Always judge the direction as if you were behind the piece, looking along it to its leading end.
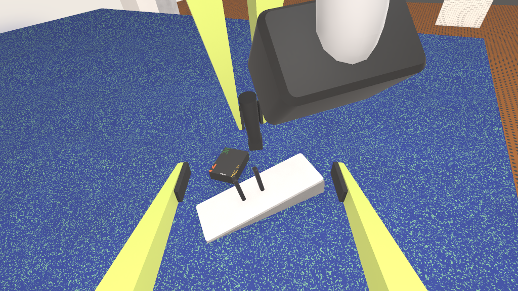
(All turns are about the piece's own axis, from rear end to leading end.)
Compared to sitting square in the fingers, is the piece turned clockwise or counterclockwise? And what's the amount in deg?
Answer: clockwise, 17°
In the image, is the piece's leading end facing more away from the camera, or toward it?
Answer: away
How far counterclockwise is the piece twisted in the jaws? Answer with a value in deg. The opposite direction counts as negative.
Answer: -17
